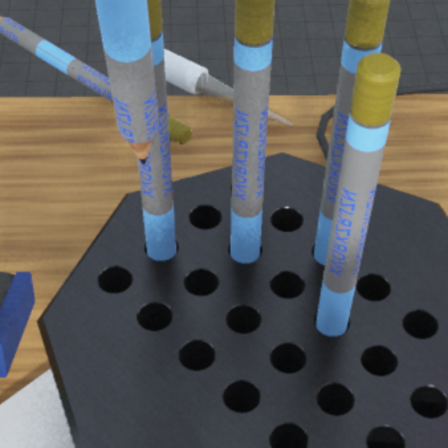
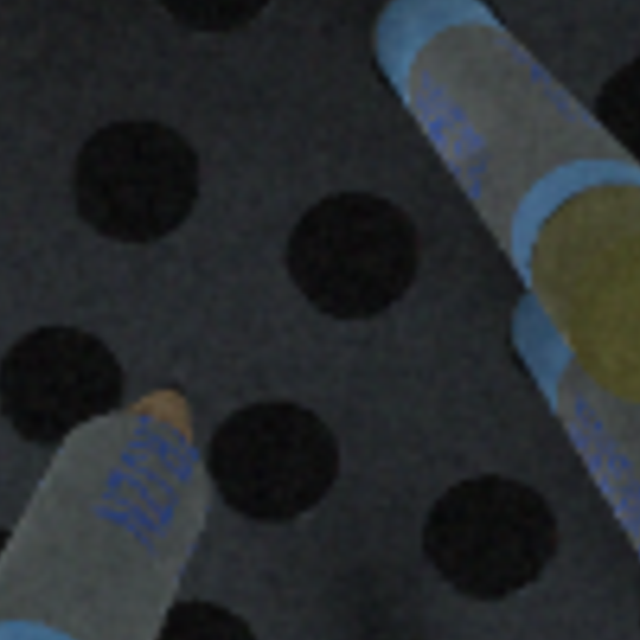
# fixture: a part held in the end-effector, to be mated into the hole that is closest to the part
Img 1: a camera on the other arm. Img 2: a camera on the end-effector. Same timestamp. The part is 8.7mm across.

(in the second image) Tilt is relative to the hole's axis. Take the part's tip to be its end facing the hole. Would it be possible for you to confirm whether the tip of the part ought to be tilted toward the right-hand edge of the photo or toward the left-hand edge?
It ought to be tilted toward the left-hand edge.
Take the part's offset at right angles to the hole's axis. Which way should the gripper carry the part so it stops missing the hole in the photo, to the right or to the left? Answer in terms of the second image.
It should carry it to the left.
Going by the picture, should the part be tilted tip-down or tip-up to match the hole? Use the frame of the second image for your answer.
tip-down
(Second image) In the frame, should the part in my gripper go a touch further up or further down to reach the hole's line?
up
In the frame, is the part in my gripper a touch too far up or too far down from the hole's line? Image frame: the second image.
down
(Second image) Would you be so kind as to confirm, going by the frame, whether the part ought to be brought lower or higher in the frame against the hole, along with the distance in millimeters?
Higher, 0.7 mm
